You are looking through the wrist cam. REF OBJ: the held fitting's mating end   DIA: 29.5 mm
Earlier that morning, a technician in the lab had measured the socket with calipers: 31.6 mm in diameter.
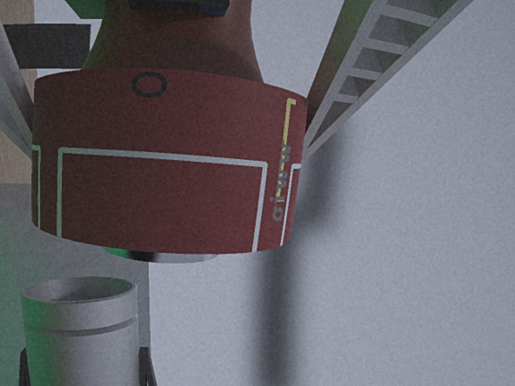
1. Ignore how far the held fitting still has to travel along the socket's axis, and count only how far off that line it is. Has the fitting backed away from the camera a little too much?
No
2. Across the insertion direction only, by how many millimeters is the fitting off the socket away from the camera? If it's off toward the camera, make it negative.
-24.5 mm
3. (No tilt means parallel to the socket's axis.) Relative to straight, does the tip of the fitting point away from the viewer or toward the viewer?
away
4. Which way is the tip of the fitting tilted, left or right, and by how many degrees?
Left, 4 degrees
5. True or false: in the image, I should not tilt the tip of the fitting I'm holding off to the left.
True
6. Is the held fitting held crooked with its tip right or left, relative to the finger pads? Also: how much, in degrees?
4 deg left
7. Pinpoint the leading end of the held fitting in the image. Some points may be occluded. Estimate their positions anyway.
[159, 244]
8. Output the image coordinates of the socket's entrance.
[78, 287]
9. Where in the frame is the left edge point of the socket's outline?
[25, 289]
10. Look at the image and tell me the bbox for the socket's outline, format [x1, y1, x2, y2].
[24, 276, 132, 301]
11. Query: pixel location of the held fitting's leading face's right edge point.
[218, 247]
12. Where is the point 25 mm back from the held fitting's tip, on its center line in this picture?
[167, 136]
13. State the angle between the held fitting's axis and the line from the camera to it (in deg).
75
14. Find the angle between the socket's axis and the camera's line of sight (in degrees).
78
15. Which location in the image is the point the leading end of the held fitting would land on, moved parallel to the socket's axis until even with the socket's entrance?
[160, 306]
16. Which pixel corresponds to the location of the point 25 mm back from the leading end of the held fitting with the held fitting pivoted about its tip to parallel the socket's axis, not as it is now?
[158, 136]
